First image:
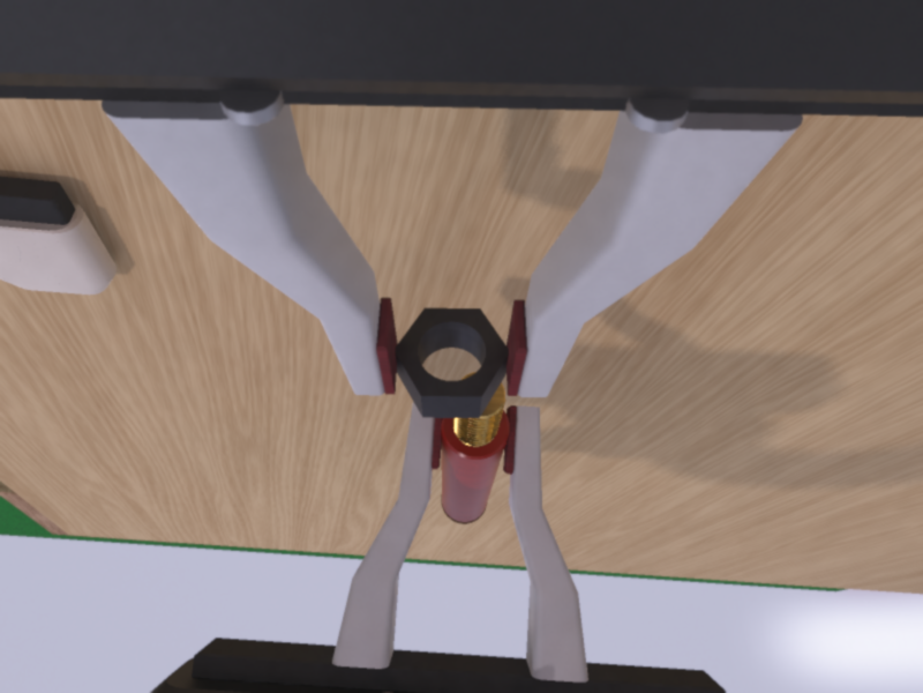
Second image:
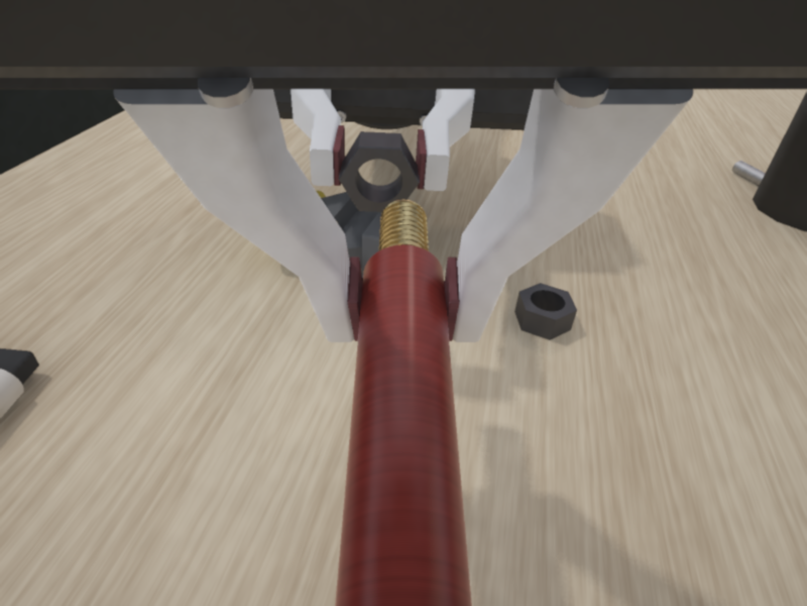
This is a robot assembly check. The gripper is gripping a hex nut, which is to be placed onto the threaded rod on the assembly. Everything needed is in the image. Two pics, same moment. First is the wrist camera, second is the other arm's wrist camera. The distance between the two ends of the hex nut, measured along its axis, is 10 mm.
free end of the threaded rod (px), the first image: (480, 393)
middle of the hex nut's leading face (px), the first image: (451, 375)
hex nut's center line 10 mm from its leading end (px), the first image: (451, 350)
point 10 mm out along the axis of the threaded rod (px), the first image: (483, 376)
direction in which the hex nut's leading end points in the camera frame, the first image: [-0.02, 0.50, 0.87]
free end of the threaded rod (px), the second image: (403, 218)
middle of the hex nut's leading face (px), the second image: (379, 181)
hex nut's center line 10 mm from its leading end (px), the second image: (379, 165)
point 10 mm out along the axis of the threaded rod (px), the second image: (403, 197)
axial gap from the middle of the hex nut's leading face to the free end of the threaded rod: 15 mm
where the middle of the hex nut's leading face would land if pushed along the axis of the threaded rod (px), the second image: (377, 211)
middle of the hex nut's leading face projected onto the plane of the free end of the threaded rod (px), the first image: (450, 400)
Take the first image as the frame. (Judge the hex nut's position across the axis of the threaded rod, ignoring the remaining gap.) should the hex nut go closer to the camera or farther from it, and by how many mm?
farther from the camera, 2 mm
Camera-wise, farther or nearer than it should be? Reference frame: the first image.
Nearer
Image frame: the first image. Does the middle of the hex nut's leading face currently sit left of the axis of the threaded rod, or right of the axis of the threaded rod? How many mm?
7 mm left
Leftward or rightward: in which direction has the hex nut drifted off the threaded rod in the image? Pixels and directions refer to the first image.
Leftward
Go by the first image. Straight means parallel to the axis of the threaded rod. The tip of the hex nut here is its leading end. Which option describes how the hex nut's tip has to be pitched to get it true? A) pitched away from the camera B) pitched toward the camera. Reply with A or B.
A
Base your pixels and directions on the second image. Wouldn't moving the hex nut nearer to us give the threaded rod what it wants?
No
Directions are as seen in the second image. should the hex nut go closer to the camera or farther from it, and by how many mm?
farther from the camera, 2 mm
